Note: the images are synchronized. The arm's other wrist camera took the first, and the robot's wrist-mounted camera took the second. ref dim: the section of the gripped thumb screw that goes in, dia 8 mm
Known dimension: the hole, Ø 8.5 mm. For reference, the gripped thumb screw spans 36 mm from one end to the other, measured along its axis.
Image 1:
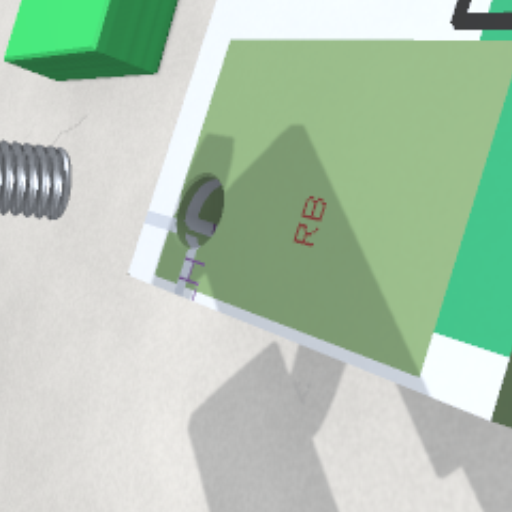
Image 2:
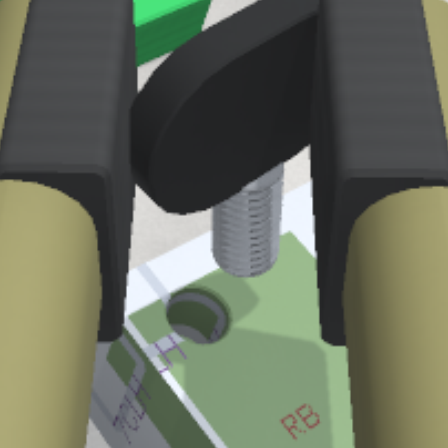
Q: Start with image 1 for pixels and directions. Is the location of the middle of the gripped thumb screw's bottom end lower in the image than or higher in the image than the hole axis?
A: lower
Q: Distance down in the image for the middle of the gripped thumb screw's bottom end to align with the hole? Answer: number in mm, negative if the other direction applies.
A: -2.3
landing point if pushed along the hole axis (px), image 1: (212, 238)
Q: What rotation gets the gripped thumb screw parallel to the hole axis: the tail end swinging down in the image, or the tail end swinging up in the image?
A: up
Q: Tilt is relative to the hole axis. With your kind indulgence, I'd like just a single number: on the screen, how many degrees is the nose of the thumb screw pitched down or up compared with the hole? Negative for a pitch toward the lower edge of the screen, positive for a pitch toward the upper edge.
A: +13°
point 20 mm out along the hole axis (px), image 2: (240, 213)
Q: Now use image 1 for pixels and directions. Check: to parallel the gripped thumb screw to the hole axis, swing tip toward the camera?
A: no
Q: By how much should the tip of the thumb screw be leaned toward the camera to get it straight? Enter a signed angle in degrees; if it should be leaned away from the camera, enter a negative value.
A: -8°
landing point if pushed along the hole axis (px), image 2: (203, 346)
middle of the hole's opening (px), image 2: (198, 314)
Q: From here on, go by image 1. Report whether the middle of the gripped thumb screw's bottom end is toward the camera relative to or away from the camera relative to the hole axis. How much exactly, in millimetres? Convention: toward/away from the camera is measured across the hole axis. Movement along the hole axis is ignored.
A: toward, 4.2 mm
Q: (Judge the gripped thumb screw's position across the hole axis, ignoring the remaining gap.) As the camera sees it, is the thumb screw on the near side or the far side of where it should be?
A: the near side
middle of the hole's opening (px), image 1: (197, 211)
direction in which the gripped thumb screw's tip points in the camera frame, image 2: [-0.01, 0.78, 0.62]
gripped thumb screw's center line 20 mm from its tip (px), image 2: (249, 133)
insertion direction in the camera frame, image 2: [-0.26, 0.77, 0.58]
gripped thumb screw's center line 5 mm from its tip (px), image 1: (13, 178)
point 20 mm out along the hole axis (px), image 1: (43, 155)
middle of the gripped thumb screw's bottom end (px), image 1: (59, 183)
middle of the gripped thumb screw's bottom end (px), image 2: (245, 251)
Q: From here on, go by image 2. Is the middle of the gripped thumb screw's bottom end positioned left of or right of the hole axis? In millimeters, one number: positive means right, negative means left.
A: 2.2
